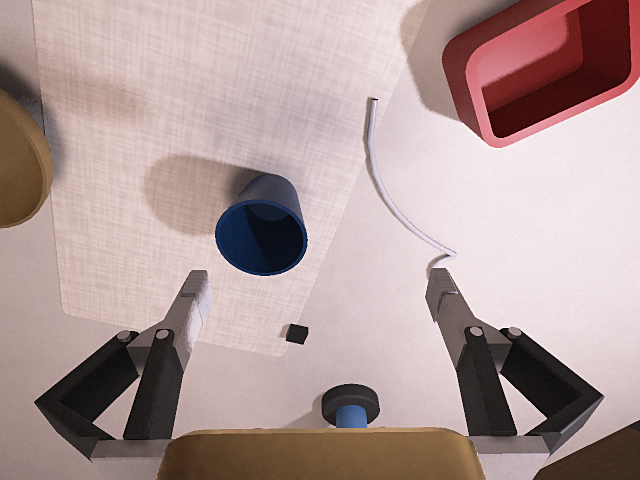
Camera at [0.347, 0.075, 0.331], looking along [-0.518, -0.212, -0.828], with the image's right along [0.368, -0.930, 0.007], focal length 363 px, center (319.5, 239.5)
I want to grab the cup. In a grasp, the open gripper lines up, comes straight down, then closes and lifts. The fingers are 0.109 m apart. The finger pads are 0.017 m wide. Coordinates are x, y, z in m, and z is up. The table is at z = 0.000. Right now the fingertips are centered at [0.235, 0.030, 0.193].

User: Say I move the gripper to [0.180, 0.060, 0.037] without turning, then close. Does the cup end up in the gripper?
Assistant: Yes

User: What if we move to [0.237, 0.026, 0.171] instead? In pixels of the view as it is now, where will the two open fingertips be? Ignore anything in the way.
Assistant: [229, 258] and [426, 256]

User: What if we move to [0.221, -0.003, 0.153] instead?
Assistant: [273, 273] and [445, 271]

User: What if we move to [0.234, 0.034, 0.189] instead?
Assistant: [204, 278] and [418, 276]

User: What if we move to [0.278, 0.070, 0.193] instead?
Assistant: [136, 185] and [397, 183]
